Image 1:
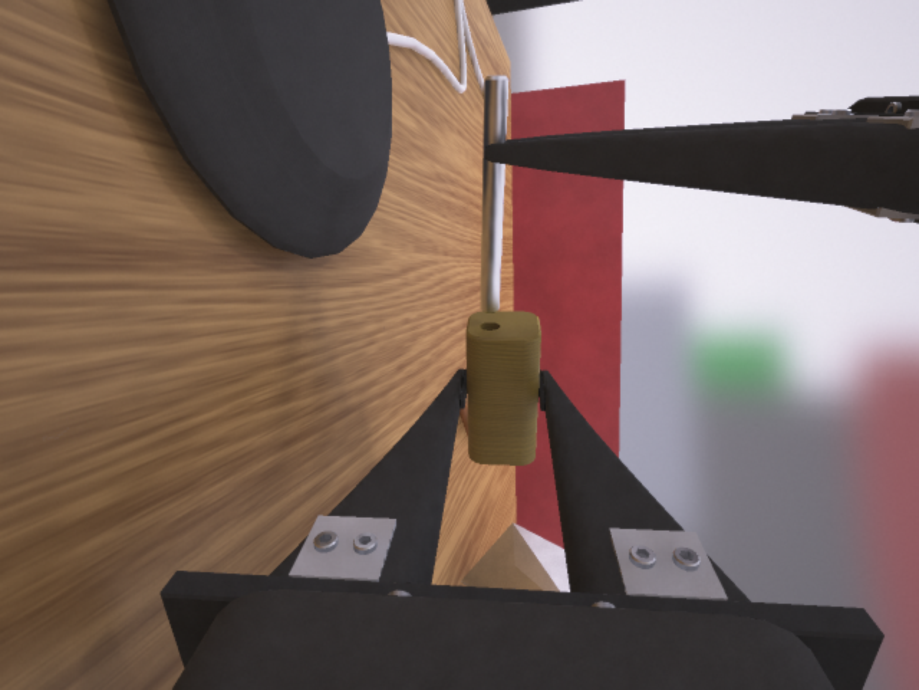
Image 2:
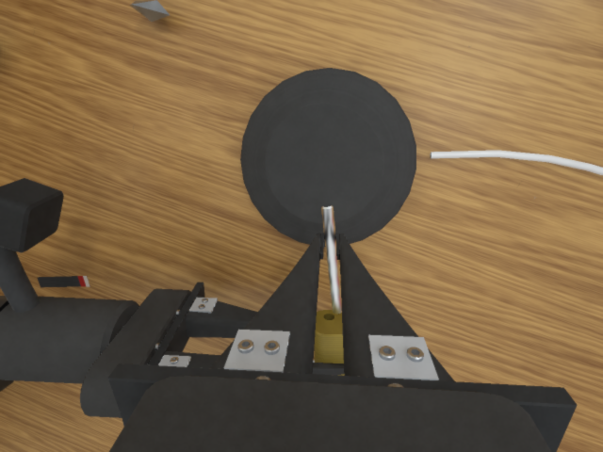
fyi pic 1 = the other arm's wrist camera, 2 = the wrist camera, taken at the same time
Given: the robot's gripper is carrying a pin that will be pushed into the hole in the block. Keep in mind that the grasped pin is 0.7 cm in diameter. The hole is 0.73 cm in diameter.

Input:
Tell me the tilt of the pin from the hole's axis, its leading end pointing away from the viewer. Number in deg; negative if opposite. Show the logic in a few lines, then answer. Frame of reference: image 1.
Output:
If it were straight, the pin would be seen about 69° from end-on
It's seen about 63° from end-on
Its back end leans 69 - 63 = 6° toward the viewer, so its leading end points away from the viewer
So: +6
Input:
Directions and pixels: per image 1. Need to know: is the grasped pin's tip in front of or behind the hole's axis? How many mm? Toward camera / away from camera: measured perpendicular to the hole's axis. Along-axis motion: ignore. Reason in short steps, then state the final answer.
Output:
Image 1: leading end at (489, 310), hole at (489, 326)
Image 2: leading end at (337, 311), hole at (329, 316)
Let g be the gap along the axis, d the offset away from image 1's camera, and s the offset to the right in image 1
s ≈ -0.1 mm
In image 1 it looks 5.8 mm out along the axis: 0.92 g + 0.39 d = 5.8
In image 2 it looks 5.5 mm across the axis (right is positive): 1.0 d + 0.09 s = 5.5
Solving: g = 4.0 mm, d = 5.5 mm
So: 5.5 mm behind
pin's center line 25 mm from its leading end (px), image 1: (491, 243)
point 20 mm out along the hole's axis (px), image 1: (490, 271)
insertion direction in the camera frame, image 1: [0.03, 0.91, 0.42]
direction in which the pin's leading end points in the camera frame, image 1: [0.00, 0.85, 0.52]
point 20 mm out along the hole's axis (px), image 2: (329, 291)
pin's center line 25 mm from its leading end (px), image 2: (334, 279)
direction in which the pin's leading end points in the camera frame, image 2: [0.12, 0.91, 0.39]
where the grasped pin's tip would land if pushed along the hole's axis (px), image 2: (337, 316)
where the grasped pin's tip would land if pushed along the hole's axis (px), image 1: (489, 320)
